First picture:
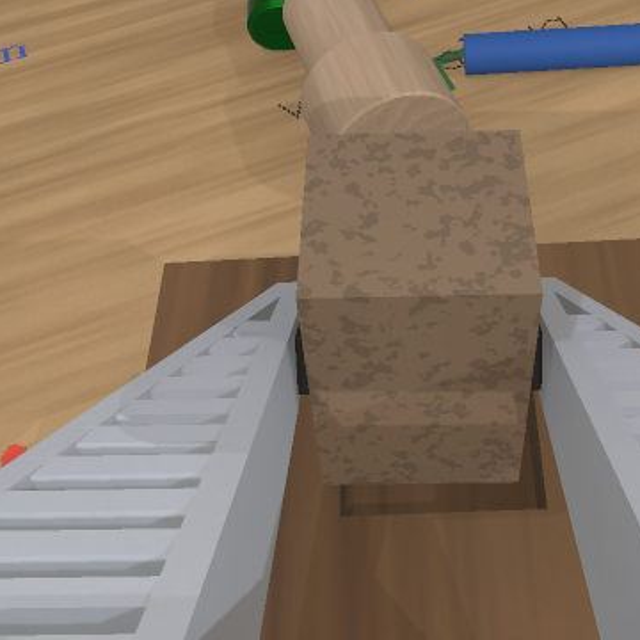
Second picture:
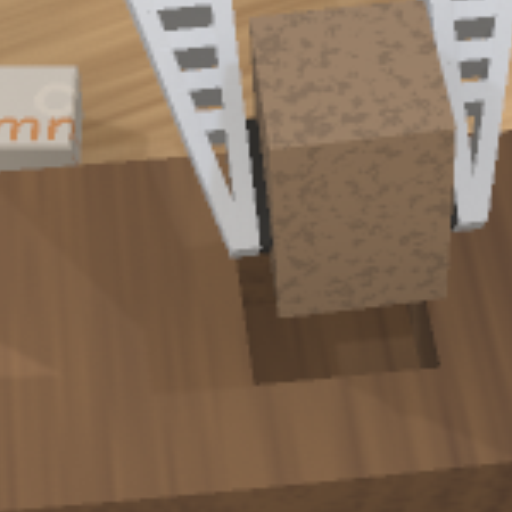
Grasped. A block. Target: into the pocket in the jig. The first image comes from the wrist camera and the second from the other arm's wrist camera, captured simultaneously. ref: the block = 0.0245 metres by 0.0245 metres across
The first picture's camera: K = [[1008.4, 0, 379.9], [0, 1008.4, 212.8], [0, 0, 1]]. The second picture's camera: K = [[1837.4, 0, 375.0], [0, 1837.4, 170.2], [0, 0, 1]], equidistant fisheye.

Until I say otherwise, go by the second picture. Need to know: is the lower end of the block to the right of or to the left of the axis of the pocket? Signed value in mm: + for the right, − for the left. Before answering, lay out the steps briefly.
Tip at (350, 242), pocket at (334, 303)
Gap along the axis ≈ 10.5 mm
Pushed straight in, it lands at (348, 287)
Its miss has a component of 12.8 px to the right
Scale that way ≈ 6.56 px/mm
Offset = 12.8 / 6.56 = 2.0 mm
Answer: 2.0
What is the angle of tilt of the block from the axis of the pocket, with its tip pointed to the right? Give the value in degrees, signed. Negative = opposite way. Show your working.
Tip at (350, 242)
30 mm back along its center line: (349, 106)
If it were straight, that would be at (358, 98)
The difference has a component of 8.4 px to the left
At about 7.32 px/mm, that's 8.4 / 7.32 = 1.1 mm
Its rear end leans asin(1.1 / 30) = 2° that way, so its tip points to the right
Answer: 2
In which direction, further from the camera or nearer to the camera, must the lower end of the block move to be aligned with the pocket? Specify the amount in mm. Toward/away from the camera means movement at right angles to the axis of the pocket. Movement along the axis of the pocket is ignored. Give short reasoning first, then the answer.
The second picture: tip at (350, 242), pocket at (334, 303)
The first picture: tip at (418, 401), pocket at (438, 421)
Let g be the gap along the axis, d the offset away from the second picture's camera, and s the offset to the right in the second picture
s ≈ 2.0 mm
In the second picture it looks 9.2 mm out along the axis: 0.63 g + 0.77 d = 9.2
In the first picture it looks 2.8 mm out along the axis: 0.5 g - 0.85 d + 0.18 s = 2.8
Solving: g = 10.5 mm, d = 3.3 mm
Answer: nearer, 3.3 mm
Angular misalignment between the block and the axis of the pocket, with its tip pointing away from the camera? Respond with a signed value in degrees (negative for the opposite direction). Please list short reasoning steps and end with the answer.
Tip at (350, 242)
30 mm back along its center line: (349, 106)
If it were straight, that would be at (358, 98)
The difference has a component of 7.9 px nearer to the camera
At about 5.13 px/mm, that's 7.9 / 5.13 = 1.5 mm
Its rear end leans asin(1.5 / 30) = 3° that way, so its tip points further from the camera
Answer: 3
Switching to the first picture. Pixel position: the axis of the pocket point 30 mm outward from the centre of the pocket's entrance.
(429, 294)
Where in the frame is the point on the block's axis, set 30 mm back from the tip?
(416, 250)
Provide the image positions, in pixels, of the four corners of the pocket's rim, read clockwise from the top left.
(344, 344), (527, 336), (547, 508), (339, 516)
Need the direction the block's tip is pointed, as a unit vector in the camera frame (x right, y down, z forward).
[0.03, 0.70, 0.72]
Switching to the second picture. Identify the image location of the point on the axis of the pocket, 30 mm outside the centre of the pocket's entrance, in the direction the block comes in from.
(341, 167)
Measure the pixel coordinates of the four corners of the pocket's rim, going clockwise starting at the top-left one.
(233, 243), (409, 228), (440, 367), (254, 385)
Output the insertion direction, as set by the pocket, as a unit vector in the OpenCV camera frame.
[-0.05, 0.69, 0.73]
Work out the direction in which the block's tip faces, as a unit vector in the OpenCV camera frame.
[-0.01, 0.65, 0.76]
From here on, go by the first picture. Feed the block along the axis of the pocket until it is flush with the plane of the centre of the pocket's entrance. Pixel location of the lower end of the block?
(421, 439)
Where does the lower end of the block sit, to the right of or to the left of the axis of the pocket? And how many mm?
left, 2.6 mm
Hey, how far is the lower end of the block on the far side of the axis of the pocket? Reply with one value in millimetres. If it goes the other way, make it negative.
-2.8
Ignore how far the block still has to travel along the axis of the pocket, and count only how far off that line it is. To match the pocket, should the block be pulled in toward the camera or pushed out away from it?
Pushed out
